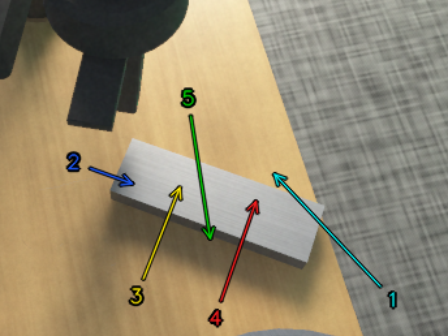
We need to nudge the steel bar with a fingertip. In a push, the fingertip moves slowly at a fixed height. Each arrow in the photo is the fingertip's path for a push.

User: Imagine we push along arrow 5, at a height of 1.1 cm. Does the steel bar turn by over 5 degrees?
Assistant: Yes
